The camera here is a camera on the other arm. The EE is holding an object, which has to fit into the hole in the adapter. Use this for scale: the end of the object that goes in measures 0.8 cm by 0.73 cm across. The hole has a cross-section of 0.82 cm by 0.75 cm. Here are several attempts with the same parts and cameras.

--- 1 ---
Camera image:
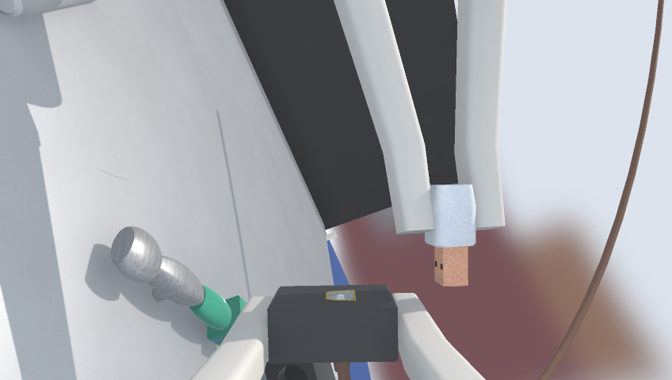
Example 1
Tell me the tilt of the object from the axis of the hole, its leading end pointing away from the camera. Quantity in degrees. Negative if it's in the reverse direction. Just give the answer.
0

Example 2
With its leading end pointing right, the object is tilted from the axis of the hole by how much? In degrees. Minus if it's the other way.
0

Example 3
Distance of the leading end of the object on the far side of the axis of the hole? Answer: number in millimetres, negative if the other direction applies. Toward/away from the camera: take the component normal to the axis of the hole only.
9.9

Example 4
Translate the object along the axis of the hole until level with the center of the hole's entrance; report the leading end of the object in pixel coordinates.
(450, 288)

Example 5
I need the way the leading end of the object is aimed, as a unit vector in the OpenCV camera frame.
[0.02, 1.00, 0.04]

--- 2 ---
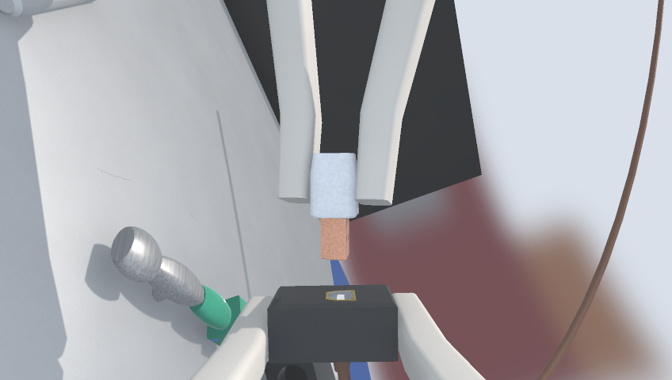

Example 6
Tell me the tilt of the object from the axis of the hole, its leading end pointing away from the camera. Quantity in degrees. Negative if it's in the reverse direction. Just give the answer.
1

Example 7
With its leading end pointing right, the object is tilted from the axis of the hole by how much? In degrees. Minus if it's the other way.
-1

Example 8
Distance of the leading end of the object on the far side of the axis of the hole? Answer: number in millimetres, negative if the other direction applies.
0.1

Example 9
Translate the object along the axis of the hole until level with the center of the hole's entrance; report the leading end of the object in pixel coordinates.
(335, 295)

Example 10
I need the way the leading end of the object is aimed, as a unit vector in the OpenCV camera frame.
[0.00, 1.00, 0.05]

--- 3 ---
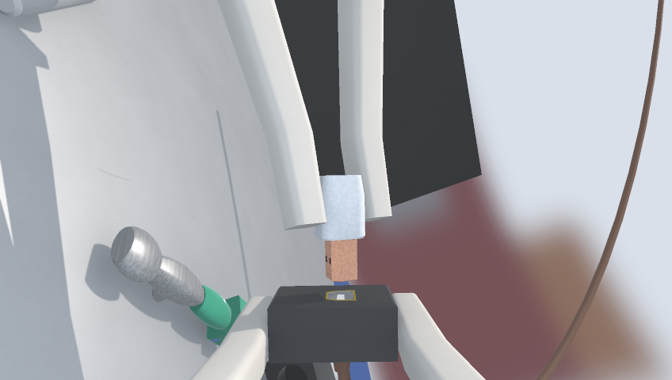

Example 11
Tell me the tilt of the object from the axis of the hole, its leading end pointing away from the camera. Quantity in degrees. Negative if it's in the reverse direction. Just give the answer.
0

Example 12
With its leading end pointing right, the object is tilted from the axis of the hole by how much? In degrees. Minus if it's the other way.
0

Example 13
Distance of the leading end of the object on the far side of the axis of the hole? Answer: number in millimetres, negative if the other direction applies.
0.0

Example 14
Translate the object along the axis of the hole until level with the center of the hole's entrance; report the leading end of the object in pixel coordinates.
(340, 295)

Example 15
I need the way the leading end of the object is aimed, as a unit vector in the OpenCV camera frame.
[0.02, 1.00, 0.04]

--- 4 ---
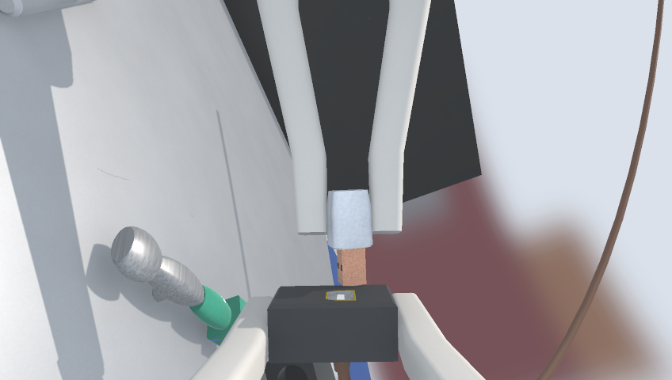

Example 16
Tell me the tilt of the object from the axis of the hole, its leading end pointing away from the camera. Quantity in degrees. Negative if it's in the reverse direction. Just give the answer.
0

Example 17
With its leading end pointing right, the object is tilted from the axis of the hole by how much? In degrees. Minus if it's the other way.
1

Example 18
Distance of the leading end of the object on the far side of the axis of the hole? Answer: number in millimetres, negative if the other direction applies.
11.9

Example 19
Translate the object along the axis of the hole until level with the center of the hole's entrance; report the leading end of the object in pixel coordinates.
(351, 283)

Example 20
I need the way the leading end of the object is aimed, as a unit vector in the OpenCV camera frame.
[0.04, 1.00, 0.03]

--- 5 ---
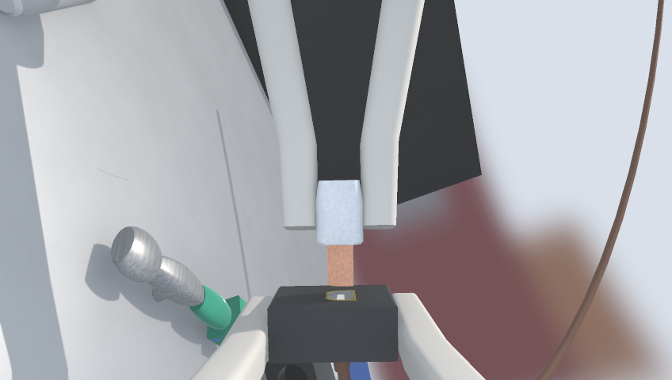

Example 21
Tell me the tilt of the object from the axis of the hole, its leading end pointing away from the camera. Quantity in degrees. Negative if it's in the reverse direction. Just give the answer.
0

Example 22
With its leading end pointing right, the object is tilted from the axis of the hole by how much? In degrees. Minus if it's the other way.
0

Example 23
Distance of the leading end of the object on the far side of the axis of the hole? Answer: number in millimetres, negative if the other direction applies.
0.0

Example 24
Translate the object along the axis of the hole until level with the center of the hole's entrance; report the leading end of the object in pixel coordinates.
(340, 295)

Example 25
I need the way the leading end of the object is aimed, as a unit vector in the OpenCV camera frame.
[0.02, 1.00, 0.03]

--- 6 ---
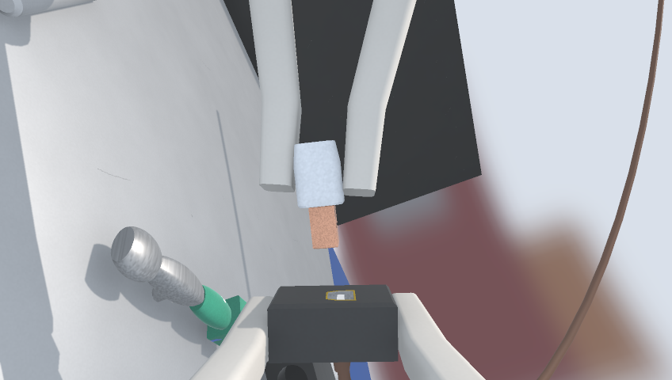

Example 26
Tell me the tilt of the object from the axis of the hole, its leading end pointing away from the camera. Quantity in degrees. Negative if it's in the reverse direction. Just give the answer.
0

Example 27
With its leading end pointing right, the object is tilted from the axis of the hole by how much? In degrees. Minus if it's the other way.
5

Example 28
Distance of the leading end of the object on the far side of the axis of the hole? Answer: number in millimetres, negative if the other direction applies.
0.4

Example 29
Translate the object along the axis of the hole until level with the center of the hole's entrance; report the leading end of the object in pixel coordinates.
(327, 295)

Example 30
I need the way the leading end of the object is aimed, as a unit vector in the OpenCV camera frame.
[0.11, 0.99, 0.03]
